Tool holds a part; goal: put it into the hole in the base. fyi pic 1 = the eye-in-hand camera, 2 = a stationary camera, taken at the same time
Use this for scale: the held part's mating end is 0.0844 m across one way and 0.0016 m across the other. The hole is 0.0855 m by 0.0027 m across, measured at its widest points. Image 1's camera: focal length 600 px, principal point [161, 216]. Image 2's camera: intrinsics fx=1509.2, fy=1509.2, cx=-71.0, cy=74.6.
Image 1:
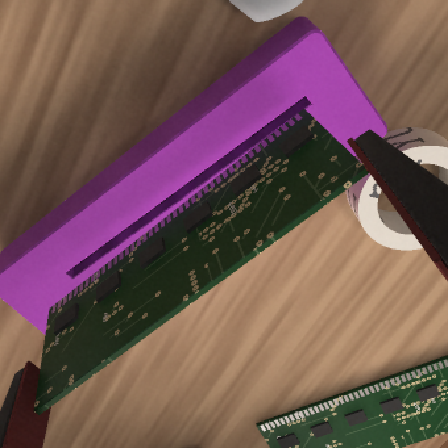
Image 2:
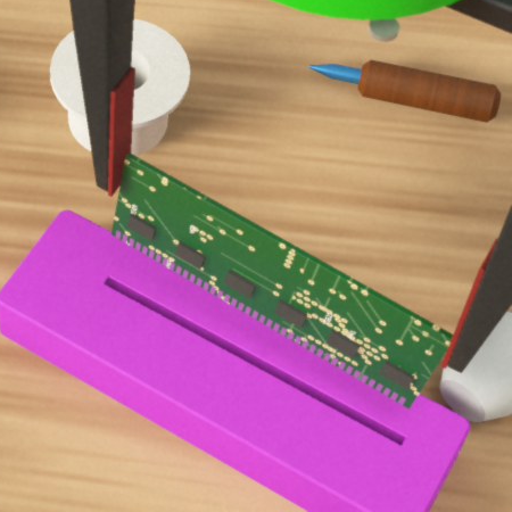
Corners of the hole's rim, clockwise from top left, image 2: [112, 278], [402, 434], [398, 443], [107, 285]
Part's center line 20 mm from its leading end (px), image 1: [178, 255]

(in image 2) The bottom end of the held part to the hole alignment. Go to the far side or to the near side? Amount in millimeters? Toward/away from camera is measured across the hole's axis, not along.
3 mm to the near side

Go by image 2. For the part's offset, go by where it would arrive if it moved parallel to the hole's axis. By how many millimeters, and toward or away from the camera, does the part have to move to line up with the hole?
3 mm toward the camera.
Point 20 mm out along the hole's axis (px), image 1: [181, 231]
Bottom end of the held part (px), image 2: [255, 316]

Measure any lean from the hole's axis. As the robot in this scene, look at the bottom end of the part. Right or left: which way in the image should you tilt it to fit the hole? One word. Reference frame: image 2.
right

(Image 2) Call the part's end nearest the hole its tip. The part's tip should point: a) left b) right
b

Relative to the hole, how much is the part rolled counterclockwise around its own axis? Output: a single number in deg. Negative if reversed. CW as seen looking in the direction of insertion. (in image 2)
0
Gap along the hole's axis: 15 mm
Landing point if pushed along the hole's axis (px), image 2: [250, 346]
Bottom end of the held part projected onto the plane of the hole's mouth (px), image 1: [169, 189]
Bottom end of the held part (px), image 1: [170, 216]
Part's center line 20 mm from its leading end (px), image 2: [269, 279]

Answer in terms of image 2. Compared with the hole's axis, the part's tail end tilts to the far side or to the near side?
Near side

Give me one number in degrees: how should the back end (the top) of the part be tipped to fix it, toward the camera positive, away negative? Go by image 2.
-2°
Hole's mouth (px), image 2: [248, 356]
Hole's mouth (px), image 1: [179, 194]

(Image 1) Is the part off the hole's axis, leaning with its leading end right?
No

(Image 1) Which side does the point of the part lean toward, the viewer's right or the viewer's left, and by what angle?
The viewer's left, 5°
